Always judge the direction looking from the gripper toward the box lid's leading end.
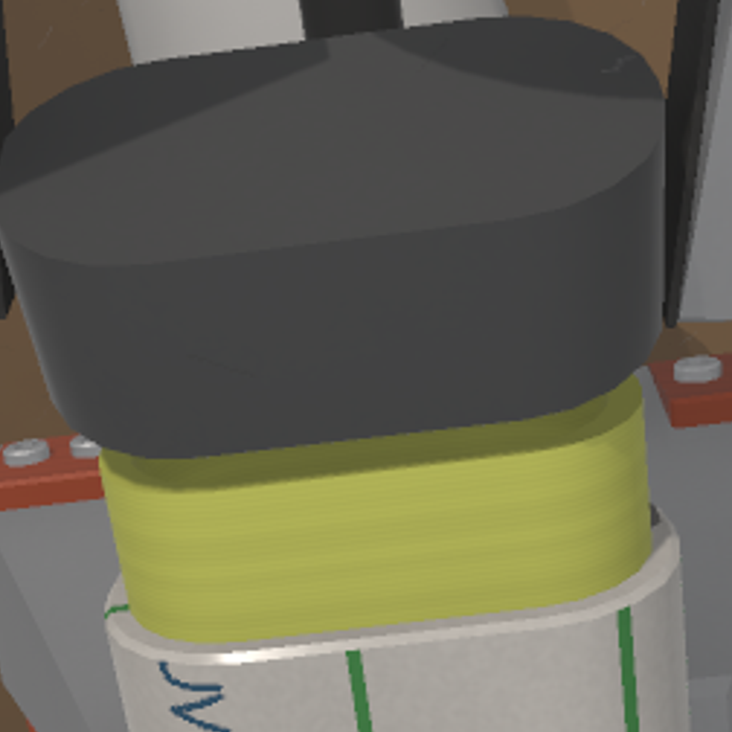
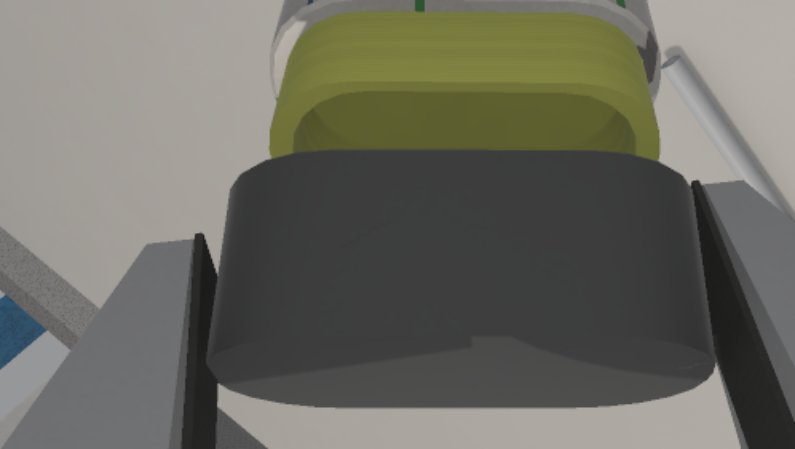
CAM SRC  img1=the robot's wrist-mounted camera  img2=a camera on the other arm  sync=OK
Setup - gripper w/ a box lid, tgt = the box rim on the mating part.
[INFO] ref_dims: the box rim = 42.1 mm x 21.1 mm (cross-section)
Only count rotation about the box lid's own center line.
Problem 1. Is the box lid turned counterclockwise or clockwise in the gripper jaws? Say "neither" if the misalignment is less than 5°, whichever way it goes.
neither

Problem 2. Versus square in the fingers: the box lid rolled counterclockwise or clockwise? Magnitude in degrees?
counterclockwise, 2°
